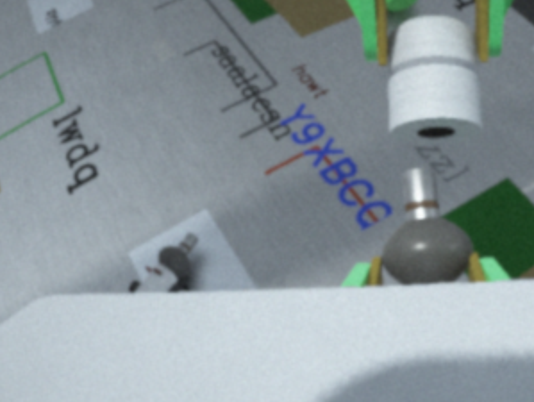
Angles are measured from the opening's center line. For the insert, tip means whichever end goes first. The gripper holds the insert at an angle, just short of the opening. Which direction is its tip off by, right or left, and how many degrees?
Left, 4 degrees
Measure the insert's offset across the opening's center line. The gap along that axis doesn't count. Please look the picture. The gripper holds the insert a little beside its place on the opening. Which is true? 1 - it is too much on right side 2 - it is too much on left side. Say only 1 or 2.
2
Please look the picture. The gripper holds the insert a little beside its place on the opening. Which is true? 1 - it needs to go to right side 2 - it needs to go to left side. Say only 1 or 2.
1
